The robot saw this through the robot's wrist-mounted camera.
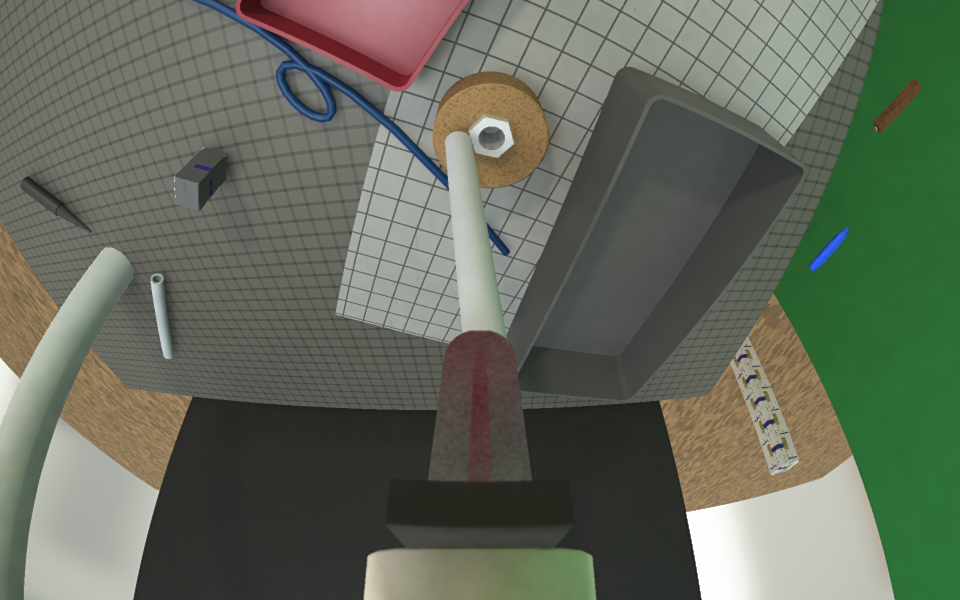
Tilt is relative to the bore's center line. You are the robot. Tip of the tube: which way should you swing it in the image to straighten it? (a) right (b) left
a
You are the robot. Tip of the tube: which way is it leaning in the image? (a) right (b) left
b
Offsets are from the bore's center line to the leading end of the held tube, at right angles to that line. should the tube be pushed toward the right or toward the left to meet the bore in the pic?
toward the right
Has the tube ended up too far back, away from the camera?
Yes
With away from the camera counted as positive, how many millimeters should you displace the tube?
-1.1 mm
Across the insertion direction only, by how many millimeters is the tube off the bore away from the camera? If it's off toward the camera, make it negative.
+1.1 mm
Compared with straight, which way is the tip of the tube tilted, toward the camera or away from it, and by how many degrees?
Toward the camera, 5°
